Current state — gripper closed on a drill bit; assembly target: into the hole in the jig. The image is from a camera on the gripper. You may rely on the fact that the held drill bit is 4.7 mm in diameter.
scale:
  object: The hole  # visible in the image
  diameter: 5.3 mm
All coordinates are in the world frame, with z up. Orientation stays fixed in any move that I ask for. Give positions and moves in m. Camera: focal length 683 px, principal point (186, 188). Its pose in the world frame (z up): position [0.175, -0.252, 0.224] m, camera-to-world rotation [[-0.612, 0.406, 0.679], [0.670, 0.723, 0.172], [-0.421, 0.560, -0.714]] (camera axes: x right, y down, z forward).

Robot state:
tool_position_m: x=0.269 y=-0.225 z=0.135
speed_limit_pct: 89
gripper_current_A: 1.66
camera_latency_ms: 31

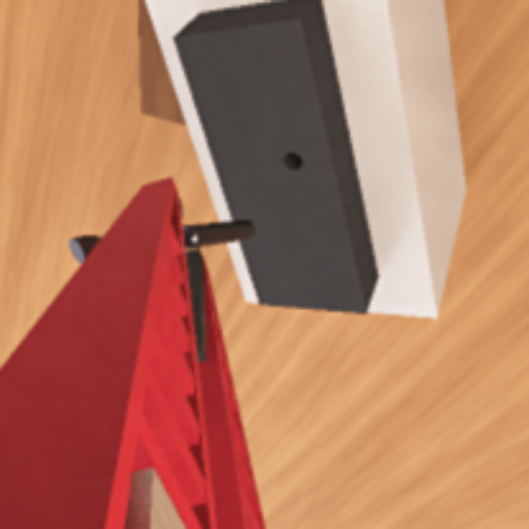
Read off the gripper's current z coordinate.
0.135

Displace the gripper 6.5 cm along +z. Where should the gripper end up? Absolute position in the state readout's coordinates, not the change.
x=0.269 y=-0.225 z=0.200

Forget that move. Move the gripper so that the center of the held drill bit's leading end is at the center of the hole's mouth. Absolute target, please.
x=0.269 y=-0.224 z=0.105
